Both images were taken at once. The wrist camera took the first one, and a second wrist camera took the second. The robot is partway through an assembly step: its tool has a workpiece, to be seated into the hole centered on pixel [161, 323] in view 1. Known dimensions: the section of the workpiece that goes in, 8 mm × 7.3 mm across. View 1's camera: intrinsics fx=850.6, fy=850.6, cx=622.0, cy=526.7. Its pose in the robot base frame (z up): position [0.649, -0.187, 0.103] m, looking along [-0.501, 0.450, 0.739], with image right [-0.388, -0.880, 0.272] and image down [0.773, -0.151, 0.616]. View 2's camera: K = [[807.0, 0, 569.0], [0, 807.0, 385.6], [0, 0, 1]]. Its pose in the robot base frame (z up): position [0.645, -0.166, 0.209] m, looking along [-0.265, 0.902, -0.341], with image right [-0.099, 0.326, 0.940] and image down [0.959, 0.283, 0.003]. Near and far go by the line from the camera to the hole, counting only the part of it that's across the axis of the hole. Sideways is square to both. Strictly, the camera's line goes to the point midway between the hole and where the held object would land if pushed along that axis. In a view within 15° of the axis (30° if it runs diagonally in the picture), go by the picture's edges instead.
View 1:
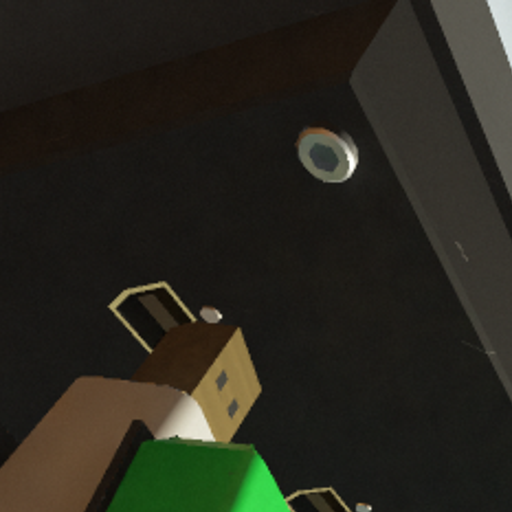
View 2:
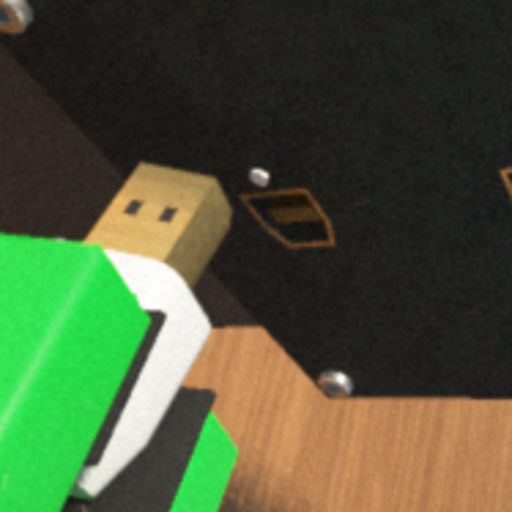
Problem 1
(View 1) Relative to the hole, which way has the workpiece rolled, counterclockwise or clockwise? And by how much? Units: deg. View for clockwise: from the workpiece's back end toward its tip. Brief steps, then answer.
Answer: Across its tip, its midline runs from (181, 348) to (251, 357)
Matched to the hole, that would run from (187, 358) to (246, 348)
So it's rolled about 19° clockwise
Answer: Clockwise, 19°
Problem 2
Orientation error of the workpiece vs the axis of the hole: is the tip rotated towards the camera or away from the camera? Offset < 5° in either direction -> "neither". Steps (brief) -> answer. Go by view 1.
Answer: If it were straight, the workpiece would be seen about 50° from end-on
It's seen about 49° from end-on
Its back end leans 50 - 49 = 1° towards the camera, so its tip points away from the camera
Answer: neither
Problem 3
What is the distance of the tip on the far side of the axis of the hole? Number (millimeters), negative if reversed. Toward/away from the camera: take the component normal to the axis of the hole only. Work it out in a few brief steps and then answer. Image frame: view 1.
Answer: View 1: tip at (216, 353), hole at (161, 323)
View 2: tip at (193, 195), hole at (292, 219)
Let g be the gap along the axis, d the offset away from view 1's camera, and s the offset to the right in view 1
s ≈ 5.8 mm
In view 1 it looks -0.3 mm out along the axis: 0.76 g + 0.65 d - 0.02 s = -0.3
In view 2 it looks -9.4 mm across the axis (right is positive): 0.99 d + 0.14 s = -9.4
Solving: g = 8.6 mm, d = -10.3 mm
Answer: -10.3
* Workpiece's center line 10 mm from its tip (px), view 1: (169, 419)
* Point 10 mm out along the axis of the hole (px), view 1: (120, 384)
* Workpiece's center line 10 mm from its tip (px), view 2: (144, 270)
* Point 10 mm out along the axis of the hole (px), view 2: (259, 283)
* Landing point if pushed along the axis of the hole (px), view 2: (228, 140)
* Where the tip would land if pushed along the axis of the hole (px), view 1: (247, 301)
